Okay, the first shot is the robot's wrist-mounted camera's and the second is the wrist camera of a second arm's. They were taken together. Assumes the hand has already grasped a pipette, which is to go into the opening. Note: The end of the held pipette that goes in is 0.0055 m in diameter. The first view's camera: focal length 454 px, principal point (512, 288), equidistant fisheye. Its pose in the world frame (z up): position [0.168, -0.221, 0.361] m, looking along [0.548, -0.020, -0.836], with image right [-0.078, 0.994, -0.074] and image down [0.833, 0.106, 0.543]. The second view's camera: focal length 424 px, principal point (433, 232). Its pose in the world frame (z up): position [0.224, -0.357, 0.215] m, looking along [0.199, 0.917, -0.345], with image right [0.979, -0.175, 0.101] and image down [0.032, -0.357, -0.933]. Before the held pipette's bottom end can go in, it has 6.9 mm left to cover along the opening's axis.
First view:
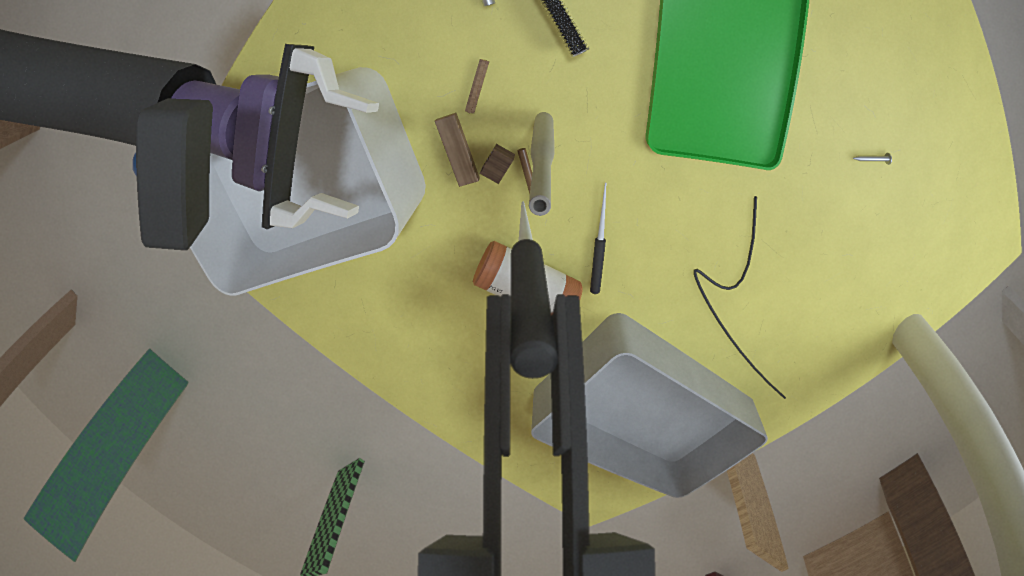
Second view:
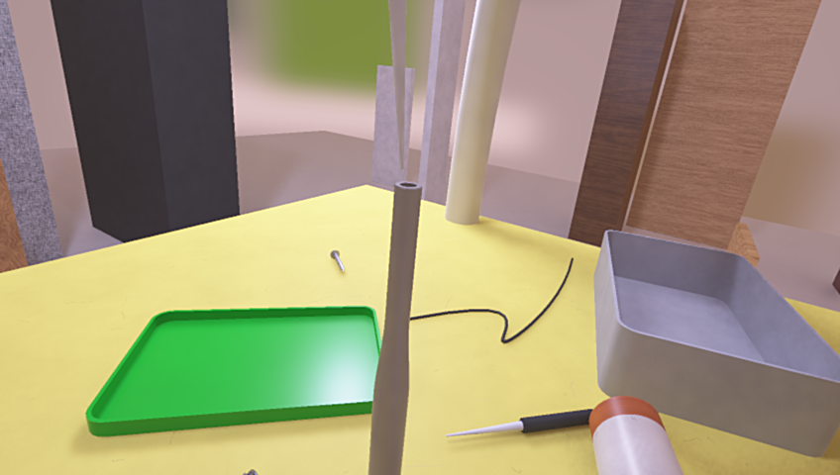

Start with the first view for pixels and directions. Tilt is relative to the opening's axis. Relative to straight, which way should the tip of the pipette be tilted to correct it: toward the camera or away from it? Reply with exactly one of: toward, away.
toward
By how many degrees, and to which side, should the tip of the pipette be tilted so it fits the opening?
3.9° to the right
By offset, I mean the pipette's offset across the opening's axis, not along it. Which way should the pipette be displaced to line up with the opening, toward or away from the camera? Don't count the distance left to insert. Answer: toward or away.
away
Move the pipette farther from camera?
Yes
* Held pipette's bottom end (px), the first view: (522, 202)
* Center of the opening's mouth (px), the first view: (539, 205)
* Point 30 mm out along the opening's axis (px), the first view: (538, 236)
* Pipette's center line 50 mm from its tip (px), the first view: (526, 249)
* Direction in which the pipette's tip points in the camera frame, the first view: [0.00, -0.47, 0.88]
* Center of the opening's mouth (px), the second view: (408, 184)
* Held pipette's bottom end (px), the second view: (401, 169)
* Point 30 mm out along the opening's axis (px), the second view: (416, 93)
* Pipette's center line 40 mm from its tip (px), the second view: (398, 31)
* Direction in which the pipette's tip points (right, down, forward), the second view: [0.00, 0.95, 0.30]
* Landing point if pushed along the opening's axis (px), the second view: (400, 190)
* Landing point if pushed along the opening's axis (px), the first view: (523, 196)
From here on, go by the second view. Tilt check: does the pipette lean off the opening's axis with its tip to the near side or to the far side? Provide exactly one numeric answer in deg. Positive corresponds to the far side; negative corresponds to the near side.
-3.1
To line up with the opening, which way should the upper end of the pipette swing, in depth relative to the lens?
Toward the lens
